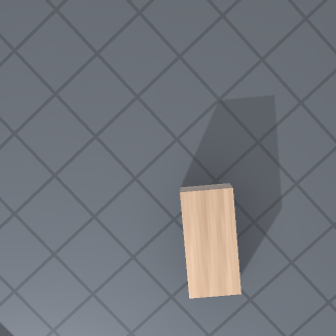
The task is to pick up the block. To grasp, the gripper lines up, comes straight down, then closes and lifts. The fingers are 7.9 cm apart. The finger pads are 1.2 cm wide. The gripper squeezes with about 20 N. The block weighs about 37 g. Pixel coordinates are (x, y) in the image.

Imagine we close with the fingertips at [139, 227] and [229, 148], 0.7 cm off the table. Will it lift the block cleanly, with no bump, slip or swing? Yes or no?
No
